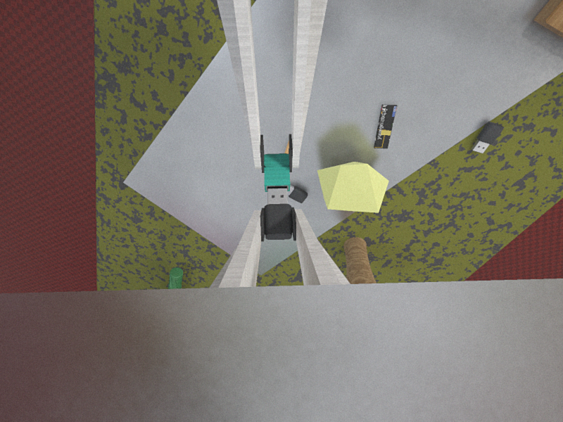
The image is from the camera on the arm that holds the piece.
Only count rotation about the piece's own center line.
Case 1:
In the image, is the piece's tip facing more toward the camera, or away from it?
away
